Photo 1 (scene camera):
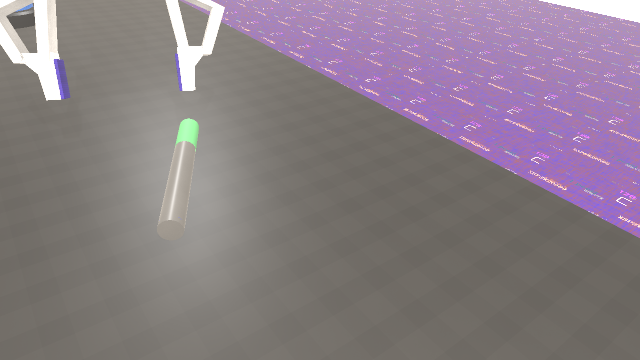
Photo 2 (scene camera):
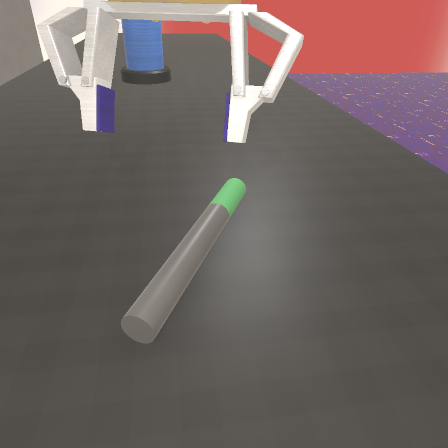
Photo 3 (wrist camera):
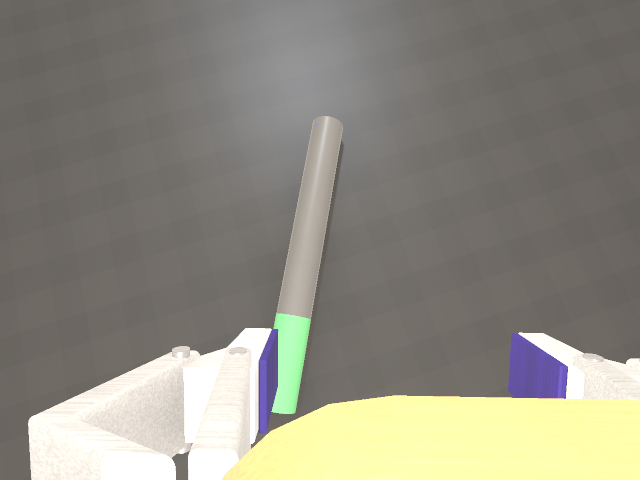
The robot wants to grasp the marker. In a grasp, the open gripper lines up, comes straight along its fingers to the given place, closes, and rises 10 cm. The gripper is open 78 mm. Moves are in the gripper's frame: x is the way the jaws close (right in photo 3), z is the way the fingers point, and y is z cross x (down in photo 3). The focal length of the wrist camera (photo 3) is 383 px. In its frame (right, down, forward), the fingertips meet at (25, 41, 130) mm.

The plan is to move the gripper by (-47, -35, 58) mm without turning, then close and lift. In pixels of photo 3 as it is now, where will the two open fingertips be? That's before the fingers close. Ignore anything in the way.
(196, 239) and (357, 241)

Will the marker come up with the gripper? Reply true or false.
true

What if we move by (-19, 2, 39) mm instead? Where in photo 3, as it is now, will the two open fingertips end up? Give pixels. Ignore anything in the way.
(245, 326) and (421, 329)
